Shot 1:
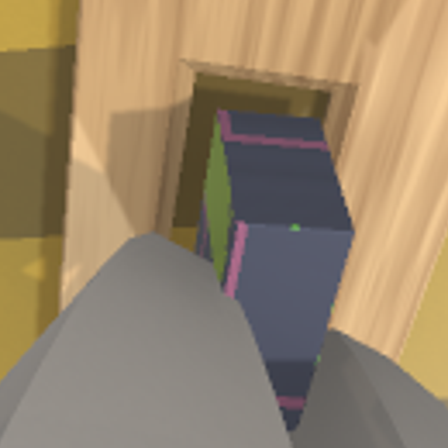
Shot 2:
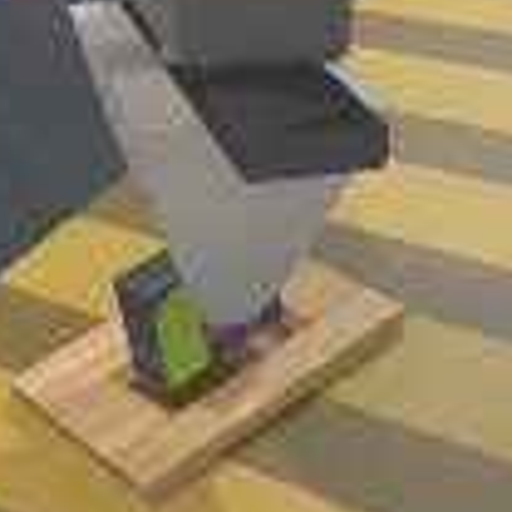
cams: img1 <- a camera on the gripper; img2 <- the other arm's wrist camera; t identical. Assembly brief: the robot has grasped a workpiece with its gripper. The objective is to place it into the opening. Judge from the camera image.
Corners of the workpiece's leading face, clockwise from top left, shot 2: (135, 371), (247, 300), (283, 316), (170, 391)
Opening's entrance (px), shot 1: (236, 228)
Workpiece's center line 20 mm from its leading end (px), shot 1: (264, 354)
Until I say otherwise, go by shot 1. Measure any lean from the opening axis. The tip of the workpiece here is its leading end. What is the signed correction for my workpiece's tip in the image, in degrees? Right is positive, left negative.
5°
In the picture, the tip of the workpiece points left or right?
left
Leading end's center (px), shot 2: (210, 343)
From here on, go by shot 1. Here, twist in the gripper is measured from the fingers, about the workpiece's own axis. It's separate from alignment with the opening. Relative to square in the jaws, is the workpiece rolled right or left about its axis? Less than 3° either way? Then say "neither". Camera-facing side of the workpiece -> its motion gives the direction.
Left
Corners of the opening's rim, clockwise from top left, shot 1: (195, 80), (334, 100), (270, 349), (155, 334)
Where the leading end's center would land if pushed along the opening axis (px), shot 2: (210, 346)
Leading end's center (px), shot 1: (243, 234)
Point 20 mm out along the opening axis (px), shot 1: (237, 346)
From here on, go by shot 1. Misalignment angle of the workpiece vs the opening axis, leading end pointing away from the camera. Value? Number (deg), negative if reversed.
-1
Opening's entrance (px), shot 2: (213, 348)
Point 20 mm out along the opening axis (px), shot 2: (202, 259)
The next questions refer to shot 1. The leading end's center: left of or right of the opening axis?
Right
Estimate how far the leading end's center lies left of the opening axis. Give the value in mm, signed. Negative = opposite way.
-0.8
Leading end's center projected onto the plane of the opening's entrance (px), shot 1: (243, 231)
